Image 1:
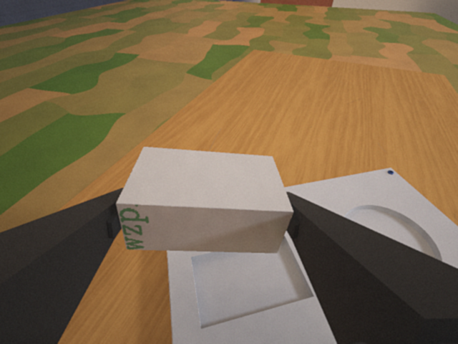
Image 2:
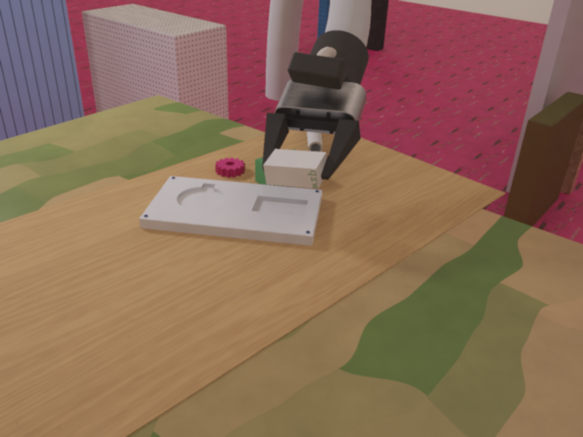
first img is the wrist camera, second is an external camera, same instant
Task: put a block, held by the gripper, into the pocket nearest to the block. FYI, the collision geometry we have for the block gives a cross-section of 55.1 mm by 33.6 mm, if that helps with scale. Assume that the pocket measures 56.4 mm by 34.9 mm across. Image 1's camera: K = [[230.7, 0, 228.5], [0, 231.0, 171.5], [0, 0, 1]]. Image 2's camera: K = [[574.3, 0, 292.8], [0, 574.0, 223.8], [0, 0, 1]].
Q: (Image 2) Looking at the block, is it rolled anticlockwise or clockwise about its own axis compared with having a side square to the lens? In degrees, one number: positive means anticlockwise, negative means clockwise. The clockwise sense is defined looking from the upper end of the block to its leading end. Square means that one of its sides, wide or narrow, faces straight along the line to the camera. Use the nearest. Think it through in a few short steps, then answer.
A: Across its leading end, its midline runs from (272, 175) to (323, 180)
Square to the camera, that would run from (270, 181) to (324, 174)
So it's rolled about 23° clockwise
So: -23
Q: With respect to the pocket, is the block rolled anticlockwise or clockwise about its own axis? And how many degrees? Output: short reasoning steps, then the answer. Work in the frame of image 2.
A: Across its leading end, its midline runs from (272, 175) to (323, 180)
Matched to the pocket, that would run from (270, 178) to (324, 177)
So it's rolled about 12° clockwise
So: 12° clockwise
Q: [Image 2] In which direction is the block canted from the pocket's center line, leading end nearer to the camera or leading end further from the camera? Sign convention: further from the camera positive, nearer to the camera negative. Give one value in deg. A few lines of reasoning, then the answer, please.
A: If it were straight, the block would be seen about 64° from end-on
It's seen about 60° from end-on
Its upper end leans 64 - 60 = 4° nearer to the camera, so its leading end points further from the camera
So: +4
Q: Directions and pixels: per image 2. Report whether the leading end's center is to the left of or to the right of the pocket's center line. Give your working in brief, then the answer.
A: Leading end at (297, 178), pocket at (280, 205)
Gap along the axis ≈ 40.8 mm
Pushed straight in, it lands at (295, 212)
Its miss has a component of 15.7 px to the right
Scale that way ≈ 0.94 px/mm
Offset = 15.7 / 0.94 = 16.7 mm
So: Right
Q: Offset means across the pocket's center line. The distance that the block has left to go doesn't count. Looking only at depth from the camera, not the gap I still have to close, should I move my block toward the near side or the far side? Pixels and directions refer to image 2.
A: Toward the far side.
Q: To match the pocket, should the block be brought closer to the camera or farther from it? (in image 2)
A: Farther
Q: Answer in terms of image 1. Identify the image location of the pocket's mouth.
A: (248, 275)
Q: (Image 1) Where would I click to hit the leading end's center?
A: (205, 217)
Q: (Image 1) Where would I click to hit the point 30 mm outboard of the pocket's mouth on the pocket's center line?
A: (253, 246)
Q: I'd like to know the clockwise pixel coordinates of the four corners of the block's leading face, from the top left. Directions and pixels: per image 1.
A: (148, 188), (262, 194), (276, 253), (126, 249)
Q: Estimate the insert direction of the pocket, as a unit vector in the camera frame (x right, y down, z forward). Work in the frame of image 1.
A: [-0.01, 0.73, 0.68]
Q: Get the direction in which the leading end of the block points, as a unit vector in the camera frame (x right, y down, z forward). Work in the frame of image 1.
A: [-0.12, 0.80, 0.58]
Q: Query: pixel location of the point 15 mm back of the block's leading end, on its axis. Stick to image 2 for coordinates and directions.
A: (295, 165)
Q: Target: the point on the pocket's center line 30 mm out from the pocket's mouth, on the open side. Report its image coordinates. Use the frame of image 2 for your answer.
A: (281, 180)
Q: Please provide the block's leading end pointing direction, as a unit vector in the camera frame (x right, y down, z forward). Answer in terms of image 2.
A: [0.11, 0.81, 0.57]
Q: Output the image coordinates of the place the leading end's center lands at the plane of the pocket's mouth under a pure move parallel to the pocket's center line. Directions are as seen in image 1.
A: (210, 262)
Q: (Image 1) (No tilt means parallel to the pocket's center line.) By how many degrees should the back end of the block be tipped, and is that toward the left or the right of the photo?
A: 6°, toward the left.
